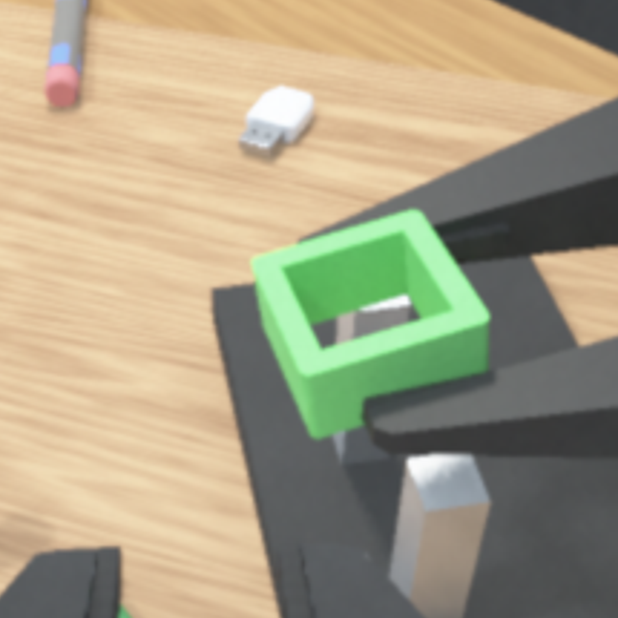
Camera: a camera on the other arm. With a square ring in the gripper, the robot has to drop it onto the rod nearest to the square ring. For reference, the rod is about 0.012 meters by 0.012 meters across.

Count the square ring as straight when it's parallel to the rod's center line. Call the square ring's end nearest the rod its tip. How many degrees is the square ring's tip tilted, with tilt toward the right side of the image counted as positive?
8°
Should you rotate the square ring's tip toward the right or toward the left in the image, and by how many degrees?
Toward the left, 8°
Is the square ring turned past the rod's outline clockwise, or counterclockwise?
counterclockwise
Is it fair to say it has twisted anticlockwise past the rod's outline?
Yes
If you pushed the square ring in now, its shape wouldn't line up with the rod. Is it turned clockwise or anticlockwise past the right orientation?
It's turned anticlockwise past it.
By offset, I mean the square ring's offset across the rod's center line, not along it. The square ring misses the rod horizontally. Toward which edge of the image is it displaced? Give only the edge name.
left
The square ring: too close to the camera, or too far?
Too close
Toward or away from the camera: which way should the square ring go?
Away from the camera
